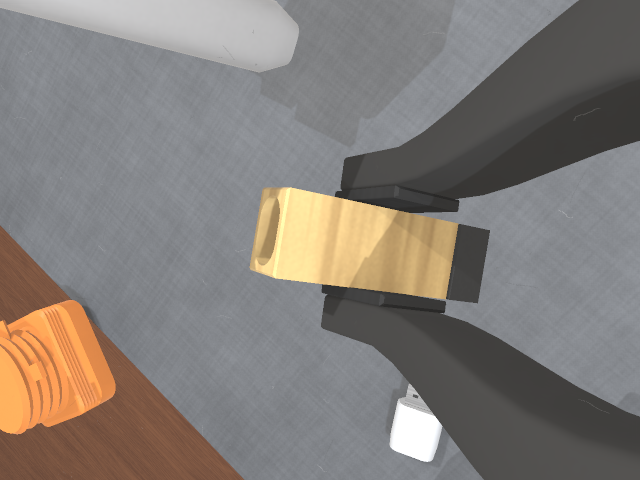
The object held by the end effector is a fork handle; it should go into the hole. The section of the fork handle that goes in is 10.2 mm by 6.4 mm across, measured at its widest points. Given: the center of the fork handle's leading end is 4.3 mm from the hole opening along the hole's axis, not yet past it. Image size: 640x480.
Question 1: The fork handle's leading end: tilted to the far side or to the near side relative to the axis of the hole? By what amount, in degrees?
Far side, 3°

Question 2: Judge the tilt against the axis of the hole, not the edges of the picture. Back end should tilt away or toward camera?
away

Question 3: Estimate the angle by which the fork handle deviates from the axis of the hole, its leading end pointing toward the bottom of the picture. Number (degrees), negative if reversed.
-4

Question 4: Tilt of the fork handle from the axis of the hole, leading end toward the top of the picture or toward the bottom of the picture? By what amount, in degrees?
Up, 4°

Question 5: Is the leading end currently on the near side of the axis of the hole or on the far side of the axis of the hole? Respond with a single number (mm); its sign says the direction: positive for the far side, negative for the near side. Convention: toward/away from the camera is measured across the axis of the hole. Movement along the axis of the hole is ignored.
-2.0

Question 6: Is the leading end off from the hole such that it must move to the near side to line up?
No

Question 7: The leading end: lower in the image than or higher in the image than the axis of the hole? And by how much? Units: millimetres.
Higher, 28.9 mm

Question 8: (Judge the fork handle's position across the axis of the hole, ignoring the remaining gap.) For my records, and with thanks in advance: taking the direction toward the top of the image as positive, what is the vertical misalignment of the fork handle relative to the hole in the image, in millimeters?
+28.9 mm

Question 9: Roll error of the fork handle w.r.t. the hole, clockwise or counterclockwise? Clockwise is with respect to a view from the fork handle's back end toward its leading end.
Clockwise

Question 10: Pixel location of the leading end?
(290,44)

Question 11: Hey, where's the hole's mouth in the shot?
(267,230)

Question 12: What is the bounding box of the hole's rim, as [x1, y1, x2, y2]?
[255, 195, 279, 265]

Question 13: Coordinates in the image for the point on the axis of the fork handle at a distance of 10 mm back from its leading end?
(227,26)

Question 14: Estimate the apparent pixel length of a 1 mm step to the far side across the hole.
2.6

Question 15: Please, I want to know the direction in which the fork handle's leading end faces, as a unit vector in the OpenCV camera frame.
[0.86, 0.07, 0.51]

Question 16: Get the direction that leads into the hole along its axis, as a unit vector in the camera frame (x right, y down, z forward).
[0.86, 0.14, 0.48]

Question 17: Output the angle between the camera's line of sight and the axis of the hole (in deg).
66°

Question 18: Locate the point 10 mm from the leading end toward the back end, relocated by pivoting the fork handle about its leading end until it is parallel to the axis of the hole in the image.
(227,21)

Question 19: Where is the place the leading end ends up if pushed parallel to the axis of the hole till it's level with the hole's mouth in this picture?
(315,53)
